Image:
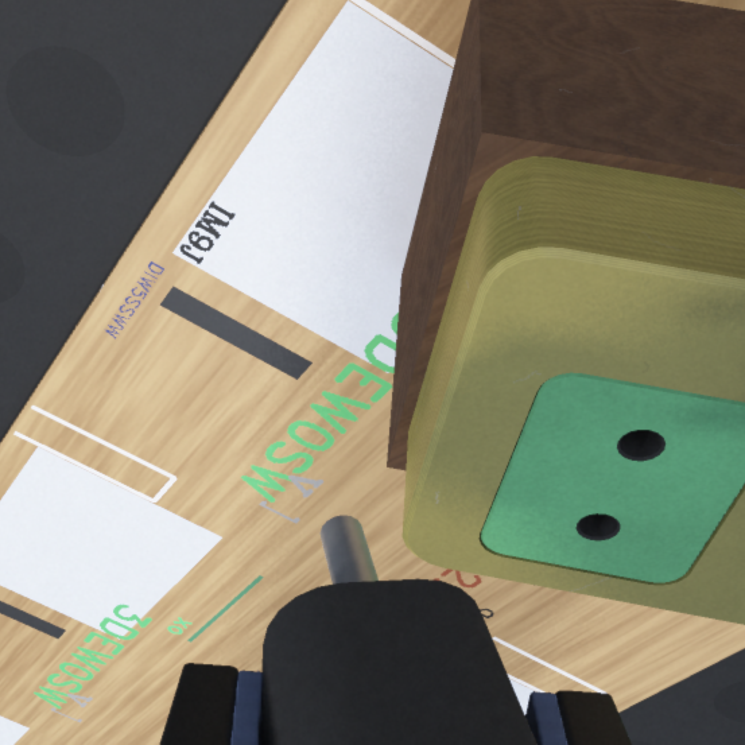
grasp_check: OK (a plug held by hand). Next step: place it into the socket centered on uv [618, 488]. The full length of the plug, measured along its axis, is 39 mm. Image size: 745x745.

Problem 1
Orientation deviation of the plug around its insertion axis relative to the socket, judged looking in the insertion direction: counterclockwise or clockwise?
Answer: counterclockwise
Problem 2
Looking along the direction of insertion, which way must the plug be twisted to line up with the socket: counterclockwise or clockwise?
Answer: clockwise
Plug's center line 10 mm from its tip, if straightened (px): (325, 684)
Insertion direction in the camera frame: [0.16, -0.65, 0.74]
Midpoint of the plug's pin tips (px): (334, 600)
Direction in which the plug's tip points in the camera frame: [-0.10, -0.47, 0.88]
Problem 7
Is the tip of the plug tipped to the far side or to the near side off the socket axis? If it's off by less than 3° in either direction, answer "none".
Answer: Far side
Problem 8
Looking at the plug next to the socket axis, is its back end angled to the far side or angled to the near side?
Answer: Near side
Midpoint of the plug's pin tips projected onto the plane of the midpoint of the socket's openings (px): (364, 336)
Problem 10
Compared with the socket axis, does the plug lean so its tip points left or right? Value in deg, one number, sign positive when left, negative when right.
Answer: +17
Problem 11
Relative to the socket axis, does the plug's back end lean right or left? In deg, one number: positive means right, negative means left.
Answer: +17
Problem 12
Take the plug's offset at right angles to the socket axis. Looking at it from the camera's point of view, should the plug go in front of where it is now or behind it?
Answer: behind
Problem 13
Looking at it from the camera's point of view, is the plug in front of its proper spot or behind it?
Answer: front
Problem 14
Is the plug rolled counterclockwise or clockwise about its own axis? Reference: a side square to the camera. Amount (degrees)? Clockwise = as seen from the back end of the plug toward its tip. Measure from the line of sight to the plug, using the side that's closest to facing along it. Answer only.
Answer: 14° clockwise
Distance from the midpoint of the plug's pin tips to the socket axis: 4.68 cm
